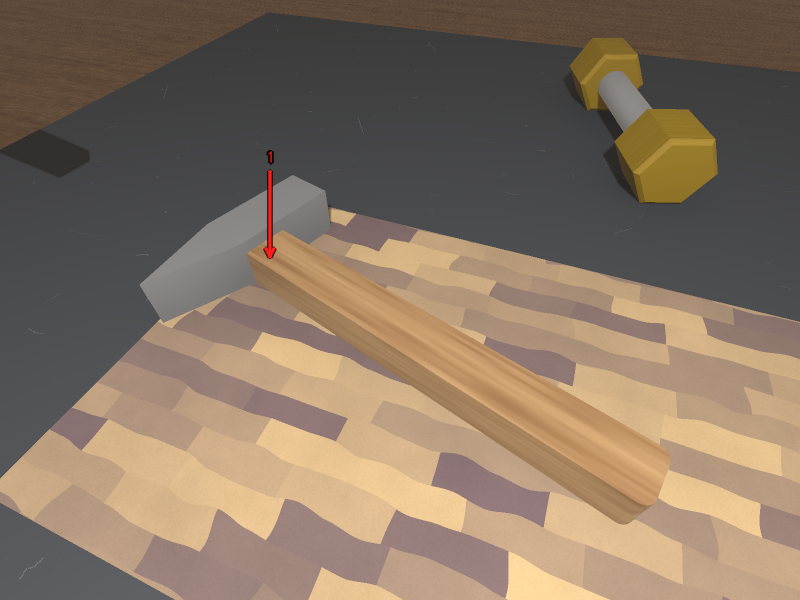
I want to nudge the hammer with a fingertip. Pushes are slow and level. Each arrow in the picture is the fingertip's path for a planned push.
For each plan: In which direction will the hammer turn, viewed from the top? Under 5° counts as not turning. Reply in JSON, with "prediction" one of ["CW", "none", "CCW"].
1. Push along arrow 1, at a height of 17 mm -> {"prediction": "CW"}
